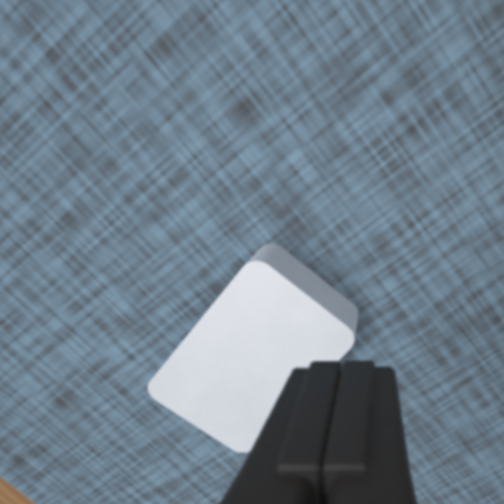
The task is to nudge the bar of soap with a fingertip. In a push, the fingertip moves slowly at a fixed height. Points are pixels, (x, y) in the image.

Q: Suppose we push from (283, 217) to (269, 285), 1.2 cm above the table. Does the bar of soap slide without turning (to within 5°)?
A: Yes.
